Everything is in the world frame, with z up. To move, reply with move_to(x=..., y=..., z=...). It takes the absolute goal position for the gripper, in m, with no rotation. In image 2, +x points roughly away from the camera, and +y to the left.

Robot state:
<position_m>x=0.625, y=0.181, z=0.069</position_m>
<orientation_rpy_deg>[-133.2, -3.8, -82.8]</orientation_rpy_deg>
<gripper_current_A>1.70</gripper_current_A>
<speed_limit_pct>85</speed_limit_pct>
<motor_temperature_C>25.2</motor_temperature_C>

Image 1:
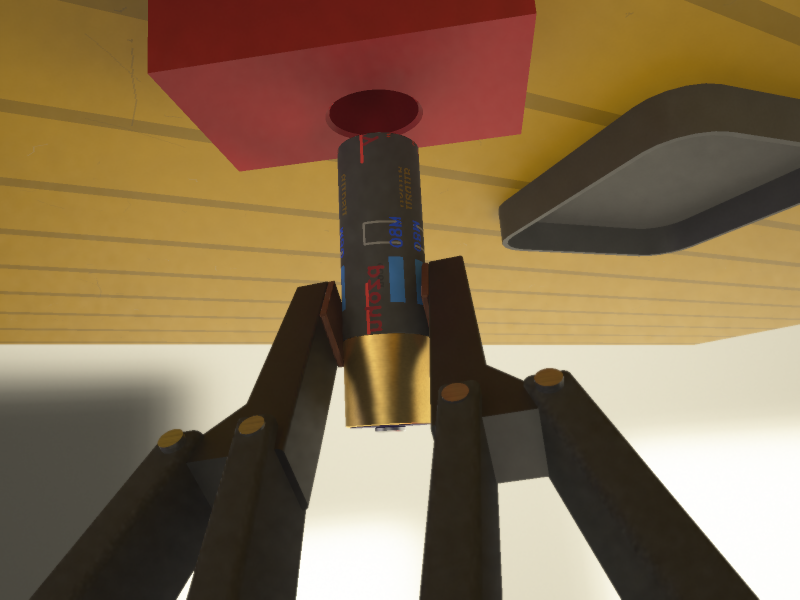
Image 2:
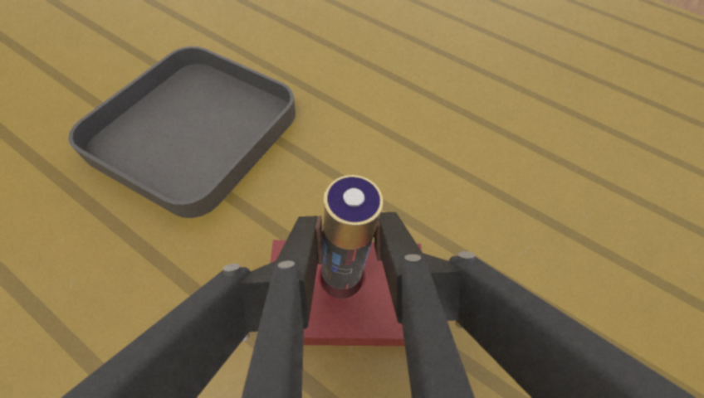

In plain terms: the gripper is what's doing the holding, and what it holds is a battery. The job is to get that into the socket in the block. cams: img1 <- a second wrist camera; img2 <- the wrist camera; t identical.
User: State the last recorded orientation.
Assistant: [-133.2, -3.8, -82.8]
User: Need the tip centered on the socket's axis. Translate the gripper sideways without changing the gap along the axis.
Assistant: move_to(x=0.625, y=0.181, z=0.069)
